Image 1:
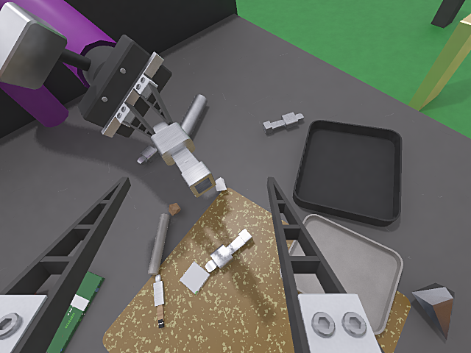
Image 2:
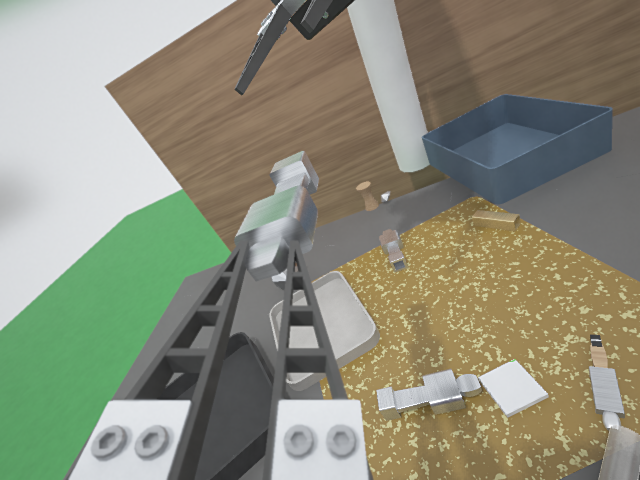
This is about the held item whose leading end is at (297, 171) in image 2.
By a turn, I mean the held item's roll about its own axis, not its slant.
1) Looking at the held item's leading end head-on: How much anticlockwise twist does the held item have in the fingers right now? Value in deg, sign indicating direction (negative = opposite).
-26
